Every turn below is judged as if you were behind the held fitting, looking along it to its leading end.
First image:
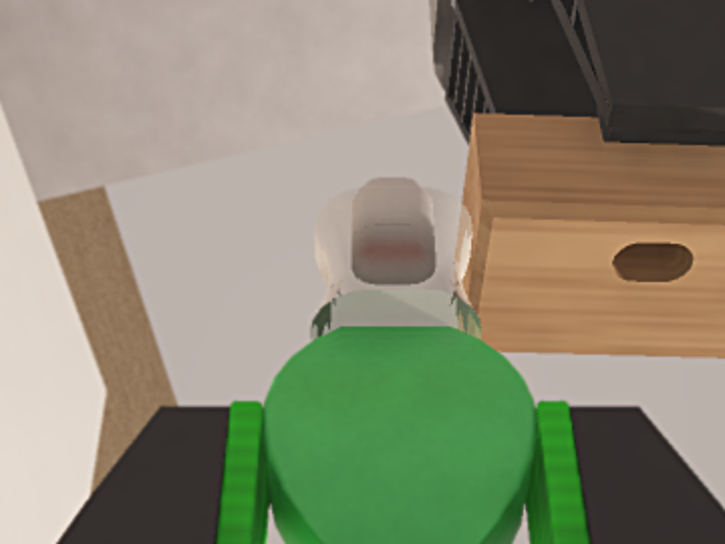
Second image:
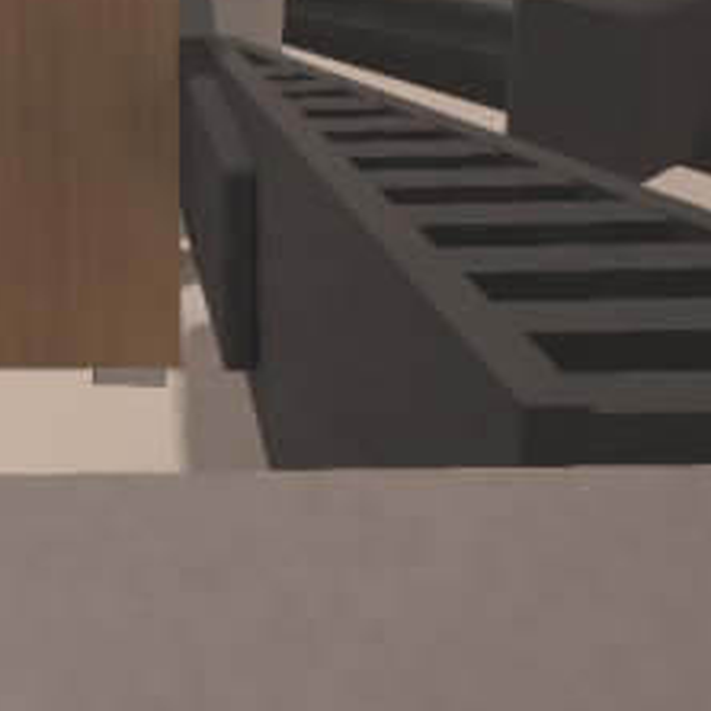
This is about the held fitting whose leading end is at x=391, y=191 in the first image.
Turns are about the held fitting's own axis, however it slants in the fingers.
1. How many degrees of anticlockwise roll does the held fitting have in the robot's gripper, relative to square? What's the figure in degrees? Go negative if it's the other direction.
0
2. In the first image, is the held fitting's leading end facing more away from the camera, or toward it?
away
